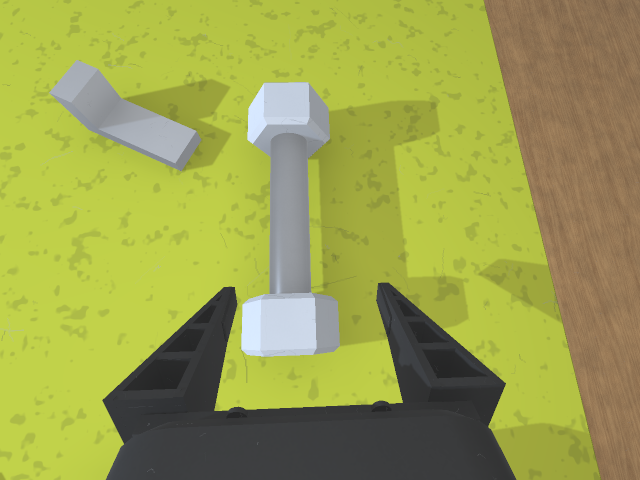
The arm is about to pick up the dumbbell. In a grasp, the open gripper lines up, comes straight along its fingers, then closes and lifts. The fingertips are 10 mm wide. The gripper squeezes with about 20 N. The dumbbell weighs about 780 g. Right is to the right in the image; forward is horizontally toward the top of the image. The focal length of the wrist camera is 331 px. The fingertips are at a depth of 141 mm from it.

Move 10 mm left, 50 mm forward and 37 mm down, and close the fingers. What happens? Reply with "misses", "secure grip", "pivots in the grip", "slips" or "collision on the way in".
slips

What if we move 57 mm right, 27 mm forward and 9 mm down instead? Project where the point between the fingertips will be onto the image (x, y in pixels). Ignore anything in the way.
[426, 240]

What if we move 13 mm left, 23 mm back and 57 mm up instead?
[252, 363]

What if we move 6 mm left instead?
[293, 293]

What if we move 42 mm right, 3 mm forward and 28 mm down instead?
[387, 293]

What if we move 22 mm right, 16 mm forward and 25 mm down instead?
[351, 267]

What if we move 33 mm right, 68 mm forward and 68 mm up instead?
[425, 27]

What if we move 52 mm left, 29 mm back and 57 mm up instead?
[81, 389]
